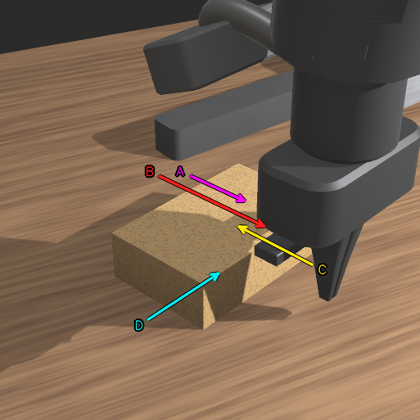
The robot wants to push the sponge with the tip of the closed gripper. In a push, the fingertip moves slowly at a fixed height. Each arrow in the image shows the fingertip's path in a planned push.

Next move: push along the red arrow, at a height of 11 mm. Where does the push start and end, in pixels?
From (159, 176) to (263, 226)

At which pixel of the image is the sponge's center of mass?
(222, 239)

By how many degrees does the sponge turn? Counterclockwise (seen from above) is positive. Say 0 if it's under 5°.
-31
